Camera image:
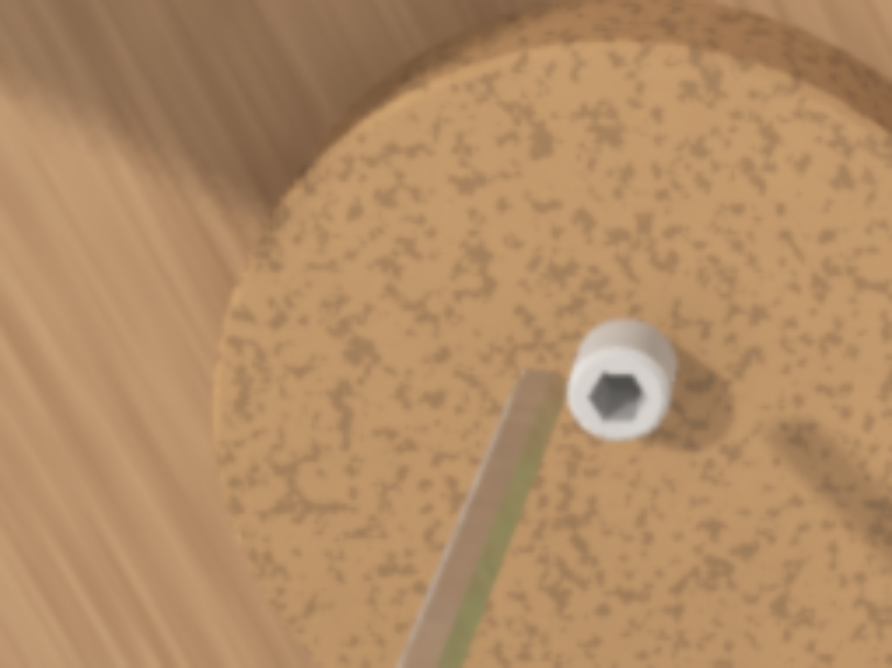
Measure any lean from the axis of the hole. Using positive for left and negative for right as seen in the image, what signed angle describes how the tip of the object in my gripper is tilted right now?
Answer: -3.2°
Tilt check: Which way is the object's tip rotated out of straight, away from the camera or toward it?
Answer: The tip is rotated 13.6° toward the camera.
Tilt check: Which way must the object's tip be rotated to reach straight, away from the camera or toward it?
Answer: The tip must be rotated 13.6° away from the camera.
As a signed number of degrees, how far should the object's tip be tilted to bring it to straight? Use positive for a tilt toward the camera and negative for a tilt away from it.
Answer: -13.6°
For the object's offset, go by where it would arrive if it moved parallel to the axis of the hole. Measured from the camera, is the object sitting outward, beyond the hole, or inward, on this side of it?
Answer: Inward
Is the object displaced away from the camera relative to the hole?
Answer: No
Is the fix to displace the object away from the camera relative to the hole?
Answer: Yes
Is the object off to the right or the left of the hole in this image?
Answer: The left
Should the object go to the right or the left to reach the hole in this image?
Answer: The right
